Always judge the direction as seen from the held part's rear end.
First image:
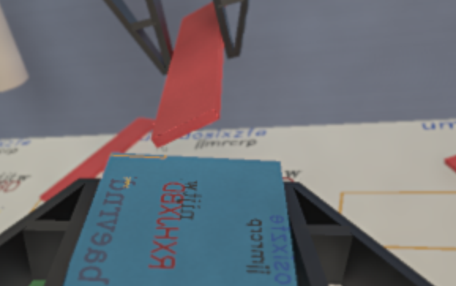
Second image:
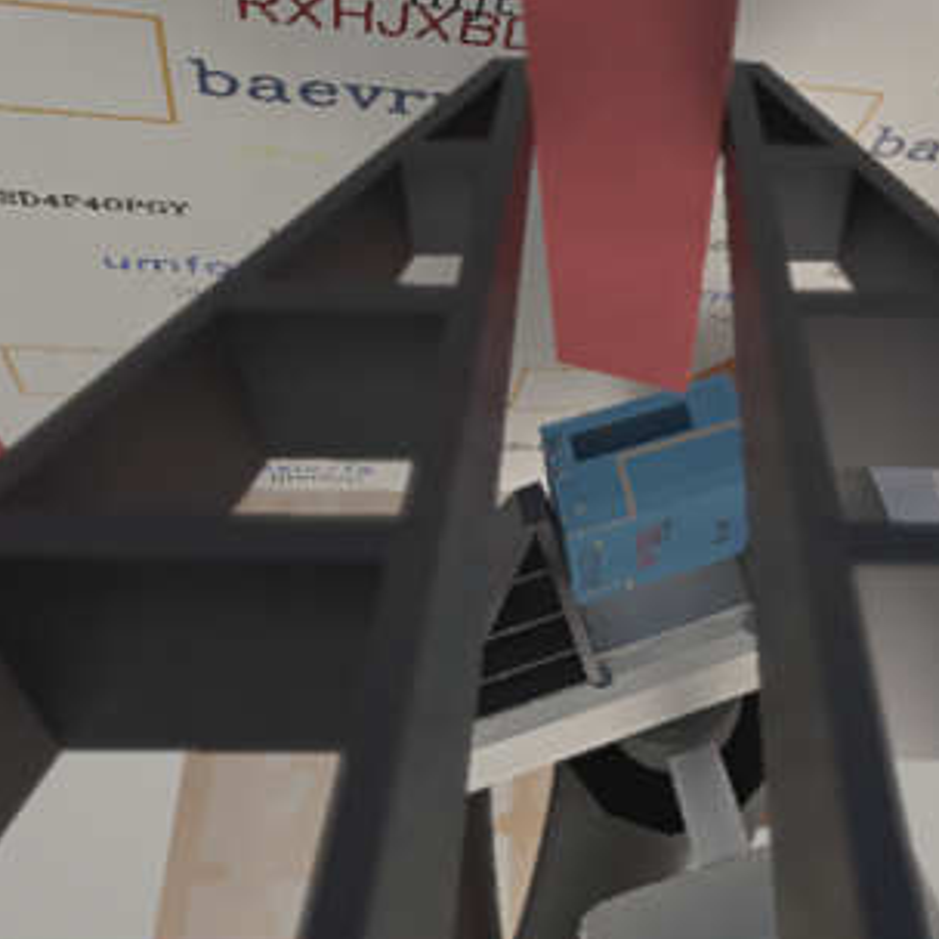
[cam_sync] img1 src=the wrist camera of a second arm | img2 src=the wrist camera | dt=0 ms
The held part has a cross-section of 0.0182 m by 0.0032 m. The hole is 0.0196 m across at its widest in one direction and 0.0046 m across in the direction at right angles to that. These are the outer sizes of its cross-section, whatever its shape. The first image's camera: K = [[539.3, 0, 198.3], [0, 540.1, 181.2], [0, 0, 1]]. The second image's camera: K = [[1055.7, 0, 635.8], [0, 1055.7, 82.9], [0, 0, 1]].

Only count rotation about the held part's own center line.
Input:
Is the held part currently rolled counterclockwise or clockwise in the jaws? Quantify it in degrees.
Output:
clockwise, 14 degrees
